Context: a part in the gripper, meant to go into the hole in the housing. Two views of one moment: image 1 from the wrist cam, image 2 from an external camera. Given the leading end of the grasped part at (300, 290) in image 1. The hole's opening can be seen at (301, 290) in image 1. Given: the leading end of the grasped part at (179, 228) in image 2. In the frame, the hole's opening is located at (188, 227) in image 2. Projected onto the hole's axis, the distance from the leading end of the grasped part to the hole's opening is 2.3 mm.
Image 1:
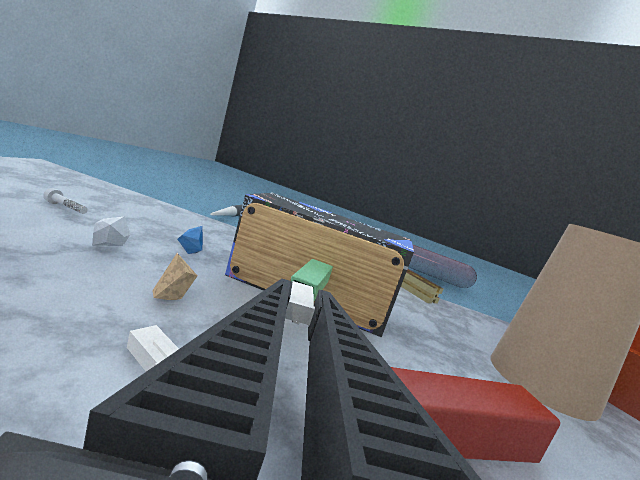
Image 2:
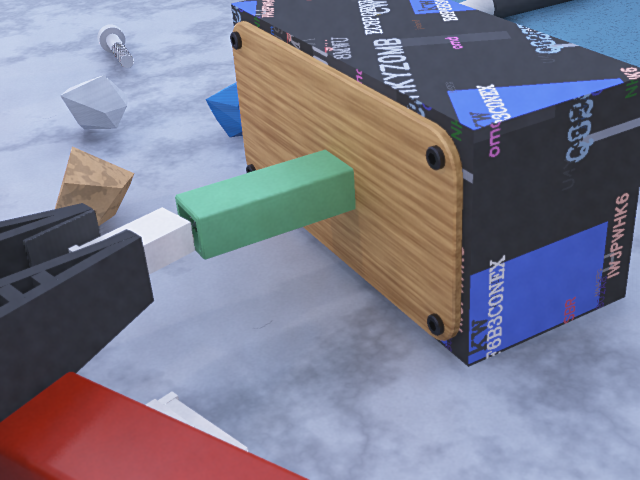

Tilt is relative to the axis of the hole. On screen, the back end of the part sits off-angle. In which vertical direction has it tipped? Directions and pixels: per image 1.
Down

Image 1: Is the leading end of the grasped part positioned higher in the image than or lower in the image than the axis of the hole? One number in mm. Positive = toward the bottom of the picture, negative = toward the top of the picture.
-0.5

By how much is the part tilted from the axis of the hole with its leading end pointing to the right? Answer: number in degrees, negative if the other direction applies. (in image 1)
-14

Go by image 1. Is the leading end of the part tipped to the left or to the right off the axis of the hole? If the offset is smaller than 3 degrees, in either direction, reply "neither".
Left

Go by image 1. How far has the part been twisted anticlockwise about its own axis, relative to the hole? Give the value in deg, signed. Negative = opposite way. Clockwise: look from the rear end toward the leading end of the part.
-1
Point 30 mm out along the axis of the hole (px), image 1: (281, 312)
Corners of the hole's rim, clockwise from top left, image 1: (293, 279), (313, 287), (309, 301), (289, 293)
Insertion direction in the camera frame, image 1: [0.24, -0.15, 0.96]
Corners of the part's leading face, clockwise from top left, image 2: (163, 206), (191, 221), (196, 250), (168, 234)
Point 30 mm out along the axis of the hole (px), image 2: (59, 268)
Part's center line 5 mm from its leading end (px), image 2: (161, 237)
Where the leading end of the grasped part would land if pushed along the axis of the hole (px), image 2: (188, 225)
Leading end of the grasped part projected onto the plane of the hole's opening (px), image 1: (302, 289)

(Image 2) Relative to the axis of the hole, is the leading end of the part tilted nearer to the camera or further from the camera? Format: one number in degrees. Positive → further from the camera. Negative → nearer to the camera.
13

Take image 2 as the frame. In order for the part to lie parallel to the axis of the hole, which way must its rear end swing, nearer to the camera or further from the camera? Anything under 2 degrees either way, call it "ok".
Further

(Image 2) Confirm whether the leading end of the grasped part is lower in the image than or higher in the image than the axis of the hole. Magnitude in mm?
0.4 mm higher
